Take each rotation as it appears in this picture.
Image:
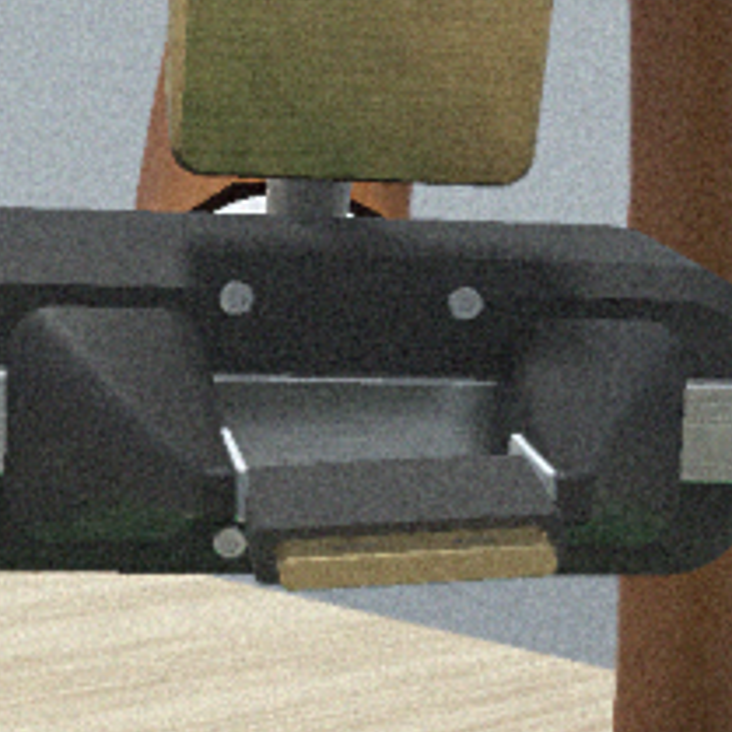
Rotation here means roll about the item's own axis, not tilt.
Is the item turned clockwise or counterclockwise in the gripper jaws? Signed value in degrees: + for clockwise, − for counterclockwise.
-4
